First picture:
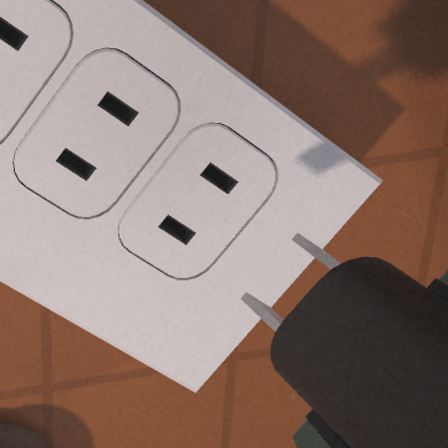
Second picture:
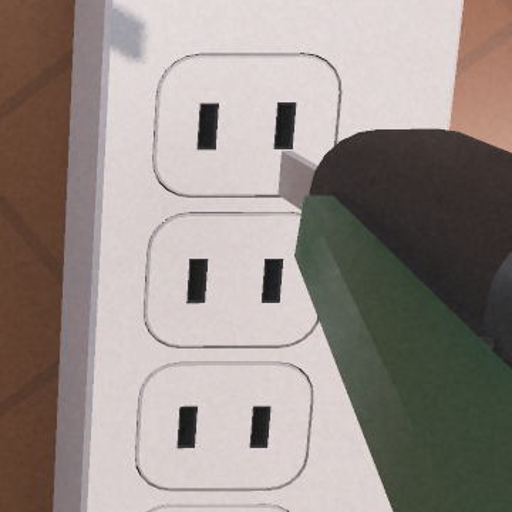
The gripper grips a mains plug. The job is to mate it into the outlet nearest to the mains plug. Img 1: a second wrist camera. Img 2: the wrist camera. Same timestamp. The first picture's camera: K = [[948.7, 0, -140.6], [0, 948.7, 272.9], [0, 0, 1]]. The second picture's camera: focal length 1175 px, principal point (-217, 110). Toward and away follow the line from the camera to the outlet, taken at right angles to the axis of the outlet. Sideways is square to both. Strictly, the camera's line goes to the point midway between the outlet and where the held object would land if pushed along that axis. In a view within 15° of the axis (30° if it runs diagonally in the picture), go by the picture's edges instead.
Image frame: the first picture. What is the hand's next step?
It's lined up and straight, so slide it straight in.
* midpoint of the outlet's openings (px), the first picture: (198, 204)
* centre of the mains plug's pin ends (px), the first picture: (280, 273)
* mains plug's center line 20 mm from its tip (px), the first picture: (349, 331)
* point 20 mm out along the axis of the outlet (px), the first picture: (247, 246)
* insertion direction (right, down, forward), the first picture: [-0.13, -0.44, 0.89]
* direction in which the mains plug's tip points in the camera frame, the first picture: [-0.13, -0.44, 0.89]
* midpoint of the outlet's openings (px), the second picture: (246, 126)
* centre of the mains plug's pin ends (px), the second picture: (329, 171)
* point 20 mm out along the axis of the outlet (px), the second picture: (297, 155)
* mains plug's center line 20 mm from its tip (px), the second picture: (402, 213)
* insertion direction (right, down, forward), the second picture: [0.01, -0.21, 0.98]
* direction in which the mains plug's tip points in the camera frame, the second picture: [0.01, -0.20, 0.98]
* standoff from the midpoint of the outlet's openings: 30.7 mm
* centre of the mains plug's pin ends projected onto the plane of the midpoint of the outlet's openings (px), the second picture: (246, 124)
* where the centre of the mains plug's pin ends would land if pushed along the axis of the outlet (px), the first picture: (199, 205)
